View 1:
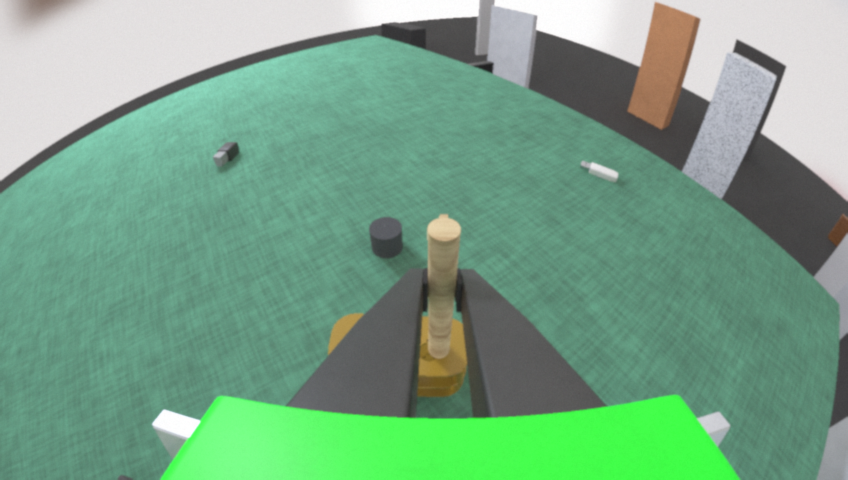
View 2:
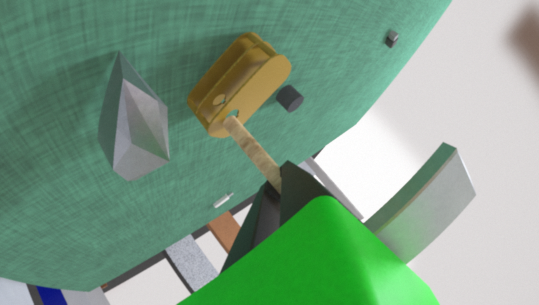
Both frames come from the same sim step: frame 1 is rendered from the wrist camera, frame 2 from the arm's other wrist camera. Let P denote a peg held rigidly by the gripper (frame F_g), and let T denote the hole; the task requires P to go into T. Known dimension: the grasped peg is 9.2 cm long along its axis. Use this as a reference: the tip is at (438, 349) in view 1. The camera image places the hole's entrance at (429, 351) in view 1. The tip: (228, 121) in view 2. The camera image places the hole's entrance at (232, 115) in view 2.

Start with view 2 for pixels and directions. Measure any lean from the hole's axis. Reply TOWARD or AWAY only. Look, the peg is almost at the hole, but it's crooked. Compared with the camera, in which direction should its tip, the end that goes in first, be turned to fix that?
TOWARD

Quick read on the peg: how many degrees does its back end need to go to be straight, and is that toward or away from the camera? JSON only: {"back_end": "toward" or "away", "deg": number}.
{"back_end": "away", "deg": 2}

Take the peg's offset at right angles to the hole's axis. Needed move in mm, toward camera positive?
3.1 mm
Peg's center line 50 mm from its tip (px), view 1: (441, 298)
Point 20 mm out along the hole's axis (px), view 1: (429, 333)
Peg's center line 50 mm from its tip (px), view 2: (272, 171)
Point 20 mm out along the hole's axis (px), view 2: (248, 134)
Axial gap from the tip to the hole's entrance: 0.03 cm
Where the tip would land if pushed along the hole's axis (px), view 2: (228, 121)
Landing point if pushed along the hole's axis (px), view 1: (438, 349)
